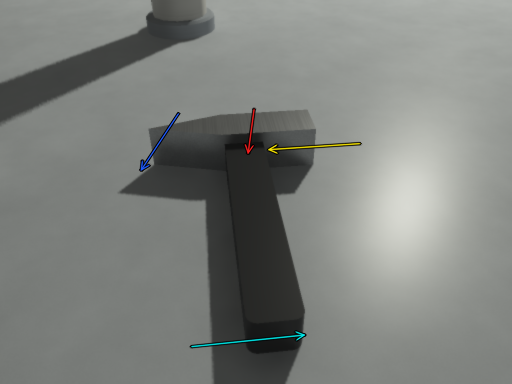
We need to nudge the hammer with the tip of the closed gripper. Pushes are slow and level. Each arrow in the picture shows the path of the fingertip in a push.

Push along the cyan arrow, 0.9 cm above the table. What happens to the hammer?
It slides, and turns counterclockwise by about 10° (seen from above).
